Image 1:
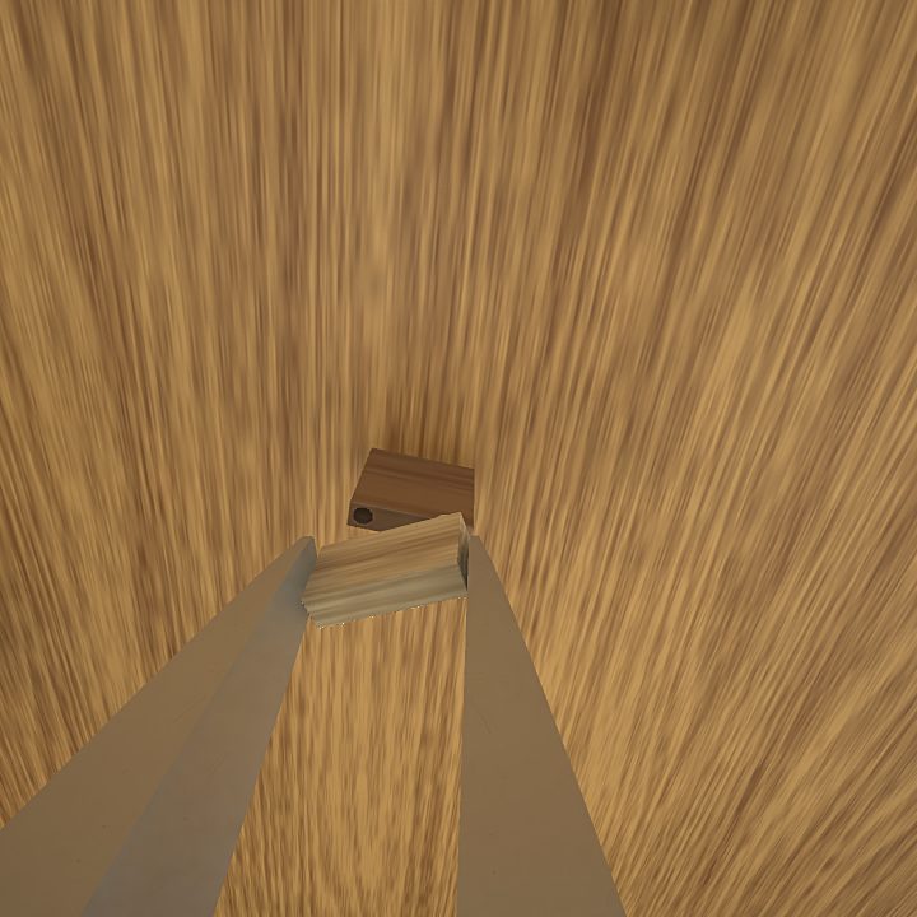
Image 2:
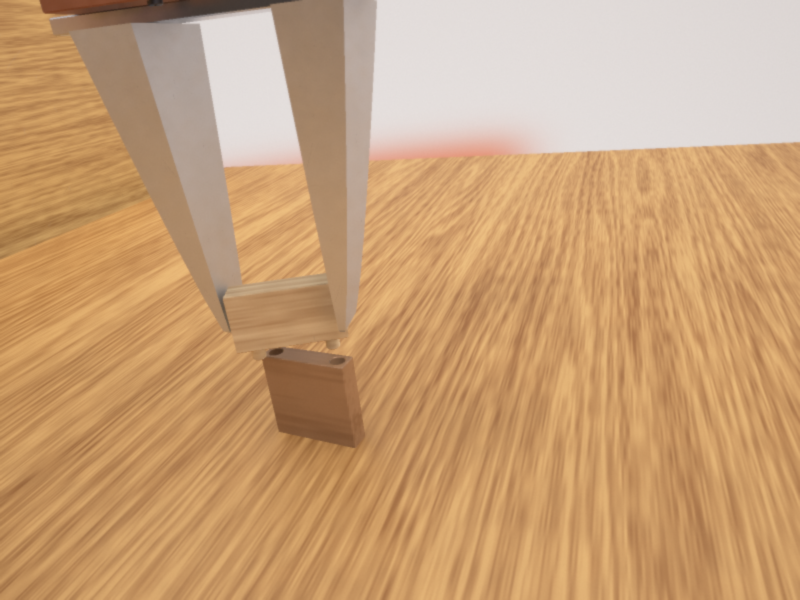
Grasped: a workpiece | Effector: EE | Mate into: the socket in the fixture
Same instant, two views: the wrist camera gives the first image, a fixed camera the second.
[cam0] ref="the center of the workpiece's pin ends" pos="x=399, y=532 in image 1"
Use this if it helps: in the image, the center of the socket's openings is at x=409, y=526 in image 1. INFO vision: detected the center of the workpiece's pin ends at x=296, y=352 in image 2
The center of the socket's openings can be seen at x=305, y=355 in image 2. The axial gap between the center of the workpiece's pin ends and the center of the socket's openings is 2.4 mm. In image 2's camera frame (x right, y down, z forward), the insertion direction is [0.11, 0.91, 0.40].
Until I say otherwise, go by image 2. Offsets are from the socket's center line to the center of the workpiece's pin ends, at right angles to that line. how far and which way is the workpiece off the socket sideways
4 mm left
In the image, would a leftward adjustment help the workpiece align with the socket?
No
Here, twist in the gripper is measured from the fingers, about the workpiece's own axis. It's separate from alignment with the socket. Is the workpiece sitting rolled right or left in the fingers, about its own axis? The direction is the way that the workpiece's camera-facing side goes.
right
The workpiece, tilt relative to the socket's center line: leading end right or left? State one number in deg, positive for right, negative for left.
0
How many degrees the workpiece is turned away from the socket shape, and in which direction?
30° counterclockwise
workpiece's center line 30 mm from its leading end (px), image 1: x=385, y=591
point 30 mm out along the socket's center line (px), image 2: x=293, y=294
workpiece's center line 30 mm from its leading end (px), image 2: x=283, y=290
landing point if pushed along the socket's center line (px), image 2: x=297, y=357
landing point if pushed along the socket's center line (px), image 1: x=399, y=528
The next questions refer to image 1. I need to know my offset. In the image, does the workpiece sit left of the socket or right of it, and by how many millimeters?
Left of it, 3 mm
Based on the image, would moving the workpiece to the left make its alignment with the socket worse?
Yes
